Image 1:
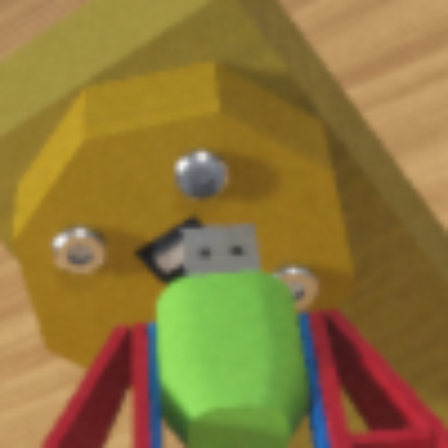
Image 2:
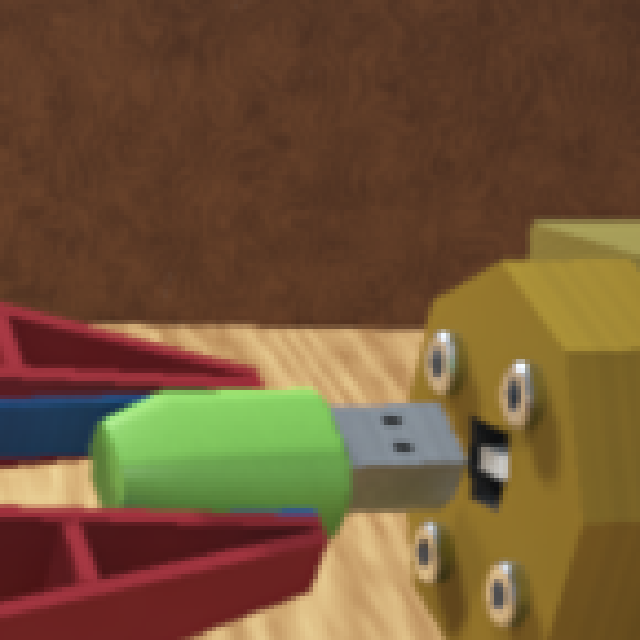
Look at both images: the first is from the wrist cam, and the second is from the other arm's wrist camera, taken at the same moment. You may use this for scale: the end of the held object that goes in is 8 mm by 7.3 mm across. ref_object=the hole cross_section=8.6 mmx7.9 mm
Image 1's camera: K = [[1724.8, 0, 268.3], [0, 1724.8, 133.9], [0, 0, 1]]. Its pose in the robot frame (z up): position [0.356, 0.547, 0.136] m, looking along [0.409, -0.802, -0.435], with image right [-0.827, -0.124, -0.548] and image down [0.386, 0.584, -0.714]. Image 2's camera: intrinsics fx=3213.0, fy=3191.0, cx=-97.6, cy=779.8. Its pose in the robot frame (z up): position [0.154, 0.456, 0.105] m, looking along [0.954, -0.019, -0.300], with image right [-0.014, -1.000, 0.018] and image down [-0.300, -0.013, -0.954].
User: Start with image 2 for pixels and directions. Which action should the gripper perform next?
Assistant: Twist the held object 32 degrees anticlockwise, as seen from its tail end. Move the held object 0.5 mm toward the bottom of the picture and 6.2 mm away from the viewer. Then push it straight in.
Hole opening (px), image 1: [183, 256]
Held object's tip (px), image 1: [219, 252]
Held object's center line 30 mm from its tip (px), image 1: [236, 418]
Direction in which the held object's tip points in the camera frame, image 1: [-0.08, -0.47, 0.88]
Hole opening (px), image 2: [487, 464]
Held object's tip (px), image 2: [444, 460]
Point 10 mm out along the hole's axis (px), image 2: [389, 468]
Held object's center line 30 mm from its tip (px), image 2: [136, 472]
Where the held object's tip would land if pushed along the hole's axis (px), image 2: [515, 458]
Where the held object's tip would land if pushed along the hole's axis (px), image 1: [216, 219]
